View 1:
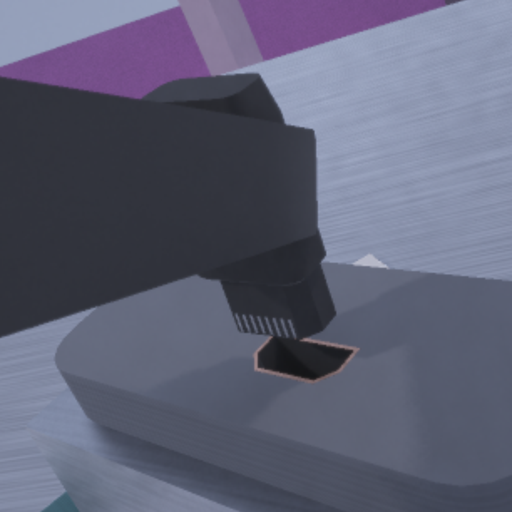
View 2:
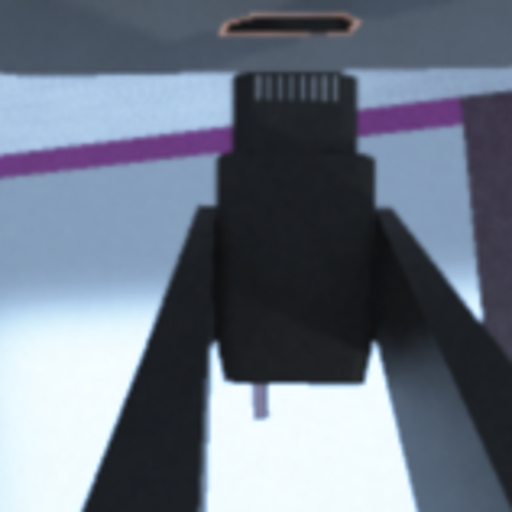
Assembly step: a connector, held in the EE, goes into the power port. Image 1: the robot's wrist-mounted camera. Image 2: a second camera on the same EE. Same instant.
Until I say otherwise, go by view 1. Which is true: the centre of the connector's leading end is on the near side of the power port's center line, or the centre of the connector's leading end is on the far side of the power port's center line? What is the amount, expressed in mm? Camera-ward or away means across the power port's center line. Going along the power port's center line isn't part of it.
0 mm
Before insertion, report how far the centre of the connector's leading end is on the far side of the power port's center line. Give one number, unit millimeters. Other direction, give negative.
0
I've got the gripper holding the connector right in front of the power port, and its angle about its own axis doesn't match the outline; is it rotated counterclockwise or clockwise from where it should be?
It's rotated 7.5° counterclockwise from where it should be.
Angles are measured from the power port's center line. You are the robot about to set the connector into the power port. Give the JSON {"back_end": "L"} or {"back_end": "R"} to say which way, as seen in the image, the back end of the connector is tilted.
{"back_end": "R"}
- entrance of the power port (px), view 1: (299, 358)
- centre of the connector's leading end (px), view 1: (281, 323)
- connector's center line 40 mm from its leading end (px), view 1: (203, 102)
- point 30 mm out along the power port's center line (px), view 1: (229, 209)
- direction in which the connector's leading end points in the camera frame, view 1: [0.28, 0.88, 0.37]
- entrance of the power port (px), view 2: (291, 25)
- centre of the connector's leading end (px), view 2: (295, 76)
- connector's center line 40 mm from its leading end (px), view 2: (293, 364)
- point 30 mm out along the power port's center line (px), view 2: (305, 234)
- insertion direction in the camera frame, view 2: [-0.05, -0.99, 0.15]
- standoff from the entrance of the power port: 8 mm
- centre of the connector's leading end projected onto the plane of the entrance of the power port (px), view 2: (291, 24)
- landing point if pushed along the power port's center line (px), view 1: (298, 359)
